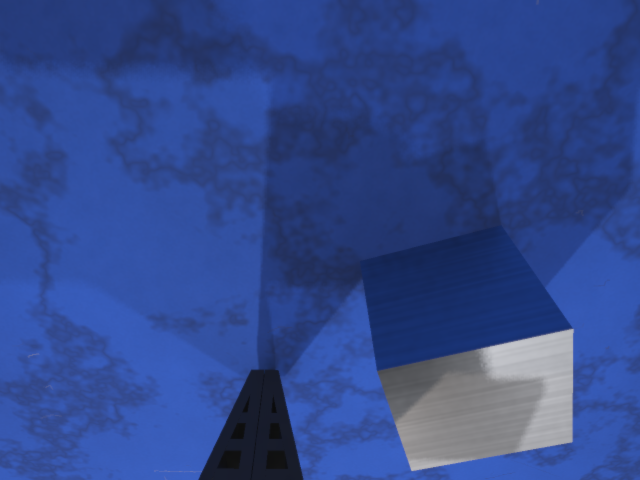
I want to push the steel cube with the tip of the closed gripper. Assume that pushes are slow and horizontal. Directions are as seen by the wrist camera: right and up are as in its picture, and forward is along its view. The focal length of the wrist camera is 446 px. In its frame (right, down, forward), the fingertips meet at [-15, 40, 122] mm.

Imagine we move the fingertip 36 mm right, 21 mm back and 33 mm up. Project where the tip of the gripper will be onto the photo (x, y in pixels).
[414, 268]

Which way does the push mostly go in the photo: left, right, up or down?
right

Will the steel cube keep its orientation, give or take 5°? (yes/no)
no
